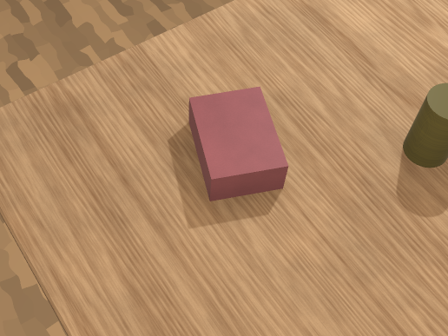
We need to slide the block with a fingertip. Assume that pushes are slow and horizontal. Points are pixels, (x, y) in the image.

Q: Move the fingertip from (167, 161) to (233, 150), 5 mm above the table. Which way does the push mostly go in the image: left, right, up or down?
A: right

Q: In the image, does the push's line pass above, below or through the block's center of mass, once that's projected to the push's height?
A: Through it

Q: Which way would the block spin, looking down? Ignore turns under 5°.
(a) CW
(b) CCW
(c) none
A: c
